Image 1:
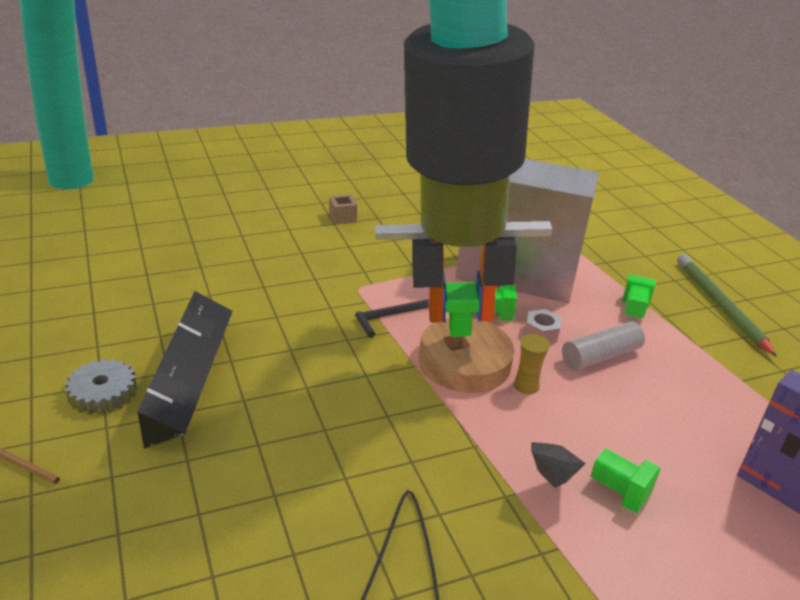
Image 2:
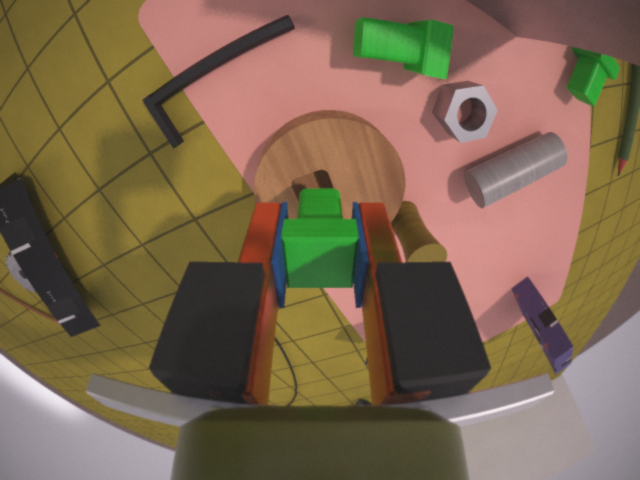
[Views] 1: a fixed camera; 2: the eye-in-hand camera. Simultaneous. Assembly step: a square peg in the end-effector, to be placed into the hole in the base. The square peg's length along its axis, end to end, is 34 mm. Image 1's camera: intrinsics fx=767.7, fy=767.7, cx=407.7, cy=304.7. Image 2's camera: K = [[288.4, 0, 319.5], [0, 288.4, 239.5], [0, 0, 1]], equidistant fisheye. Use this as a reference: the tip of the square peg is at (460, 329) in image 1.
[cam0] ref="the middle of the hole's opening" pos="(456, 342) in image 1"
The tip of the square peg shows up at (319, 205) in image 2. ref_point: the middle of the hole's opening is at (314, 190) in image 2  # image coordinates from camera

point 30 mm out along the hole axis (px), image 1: (460, 308)
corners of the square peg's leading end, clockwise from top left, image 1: (448, 322), (470, 322), (472, 336), (449, 336)
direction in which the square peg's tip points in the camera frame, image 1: [0.02, 0.80, 0.60]
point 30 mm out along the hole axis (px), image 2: (320, 230)
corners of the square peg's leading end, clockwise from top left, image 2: (299, 188), (340, 188), (339, 221), (300, 221)
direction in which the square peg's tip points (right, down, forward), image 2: [0.00, -0.65, 0.76]
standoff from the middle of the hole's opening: 12 mm
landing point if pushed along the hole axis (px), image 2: (317, 191)
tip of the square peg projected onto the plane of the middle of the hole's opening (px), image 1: (458, 342)

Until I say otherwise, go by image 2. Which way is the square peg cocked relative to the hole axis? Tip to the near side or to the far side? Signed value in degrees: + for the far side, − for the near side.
-1.4

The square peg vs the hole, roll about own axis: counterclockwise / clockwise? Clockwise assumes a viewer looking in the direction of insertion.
clockwise

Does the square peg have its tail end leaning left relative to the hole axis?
yes

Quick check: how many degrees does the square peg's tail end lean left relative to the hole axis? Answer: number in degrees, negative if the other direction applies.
5.2

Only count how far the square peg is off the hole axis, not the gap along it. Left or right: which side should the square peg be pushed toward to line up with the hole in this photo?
left

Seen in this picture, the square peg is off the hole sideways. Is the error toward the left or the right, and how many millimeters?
Toward the right, 1 mm

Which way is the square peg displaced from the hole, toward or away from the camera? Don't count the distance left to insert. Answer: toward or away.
away

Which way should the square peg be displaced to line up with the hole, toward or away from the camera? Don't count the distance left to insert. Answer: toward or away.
toward

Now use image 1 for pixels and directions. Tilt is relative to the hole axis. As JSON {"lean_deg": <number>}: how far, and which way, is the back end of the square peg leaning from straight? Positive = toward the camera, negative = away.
{"lean_deg": 2.8}
